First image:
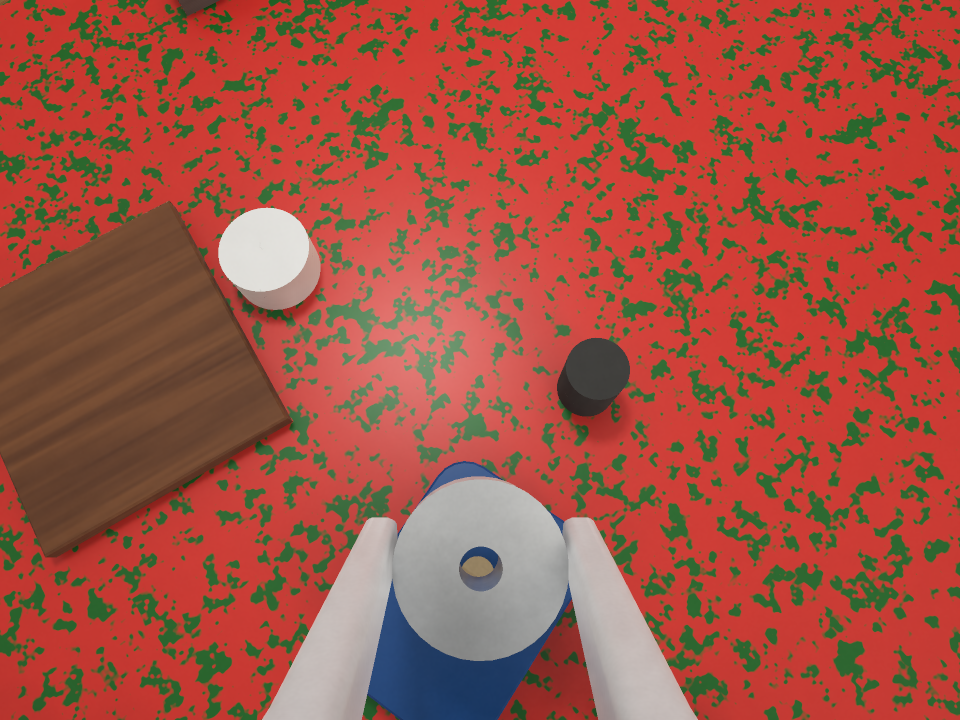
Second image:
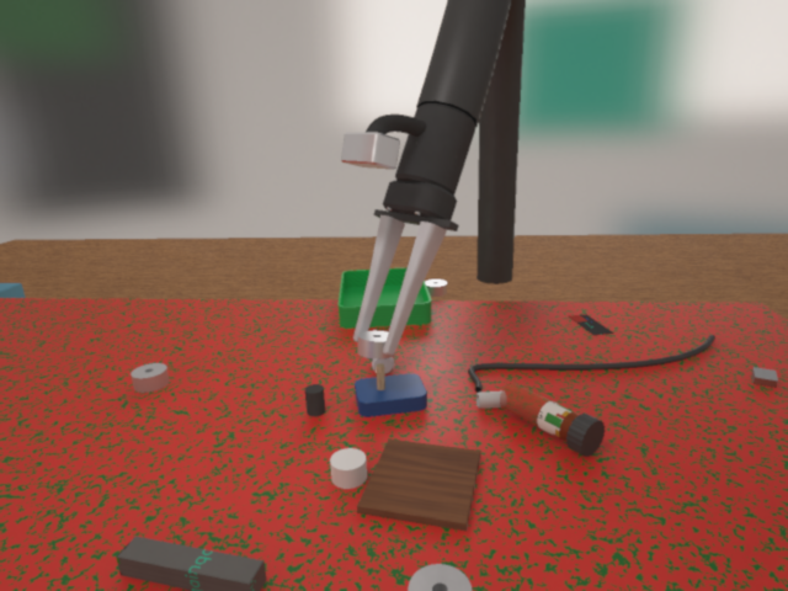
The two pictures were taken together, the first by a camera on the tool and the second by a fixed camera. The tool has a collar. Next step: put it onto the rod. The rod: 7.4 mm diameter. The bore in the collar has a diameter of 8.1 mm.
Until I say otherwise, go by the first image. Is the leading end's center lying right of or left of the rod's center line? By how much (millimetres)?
right, 0.3 mm
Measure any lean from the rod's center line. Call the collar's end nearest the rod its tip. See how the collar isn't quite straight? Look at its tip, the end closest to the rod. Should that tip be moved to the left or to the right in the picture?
Right
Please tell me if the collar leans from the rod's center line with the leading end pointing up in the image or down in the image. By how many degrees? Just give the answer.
up, 8°
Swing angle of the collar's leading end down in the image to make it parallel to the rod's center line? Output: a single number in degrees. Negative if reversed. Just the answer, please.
8
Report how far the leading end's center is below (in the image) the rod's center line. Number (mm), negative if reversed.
-3.6
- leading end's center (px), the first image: (478, 556)
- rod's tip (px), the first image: (477, 573)
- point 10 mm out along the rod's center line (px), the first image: (477, 574)
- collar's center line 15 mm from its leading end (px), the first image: (480, 568)
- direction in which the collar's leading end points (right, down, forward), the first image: [-0.03, 0.12, 0.99]
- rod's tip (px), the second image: (380, 365)
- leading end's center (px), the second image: (376, 353)
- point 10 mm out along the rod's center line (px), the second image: (379, 355)
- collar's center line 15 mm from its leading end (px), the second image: (377, 336)
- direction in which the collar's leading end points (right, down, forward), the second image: [-0.05, 0.98, 0.21]
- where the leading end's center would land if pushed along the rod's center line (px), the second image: (377, 366)
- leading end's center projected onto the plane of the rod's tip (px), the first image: (478, 556)
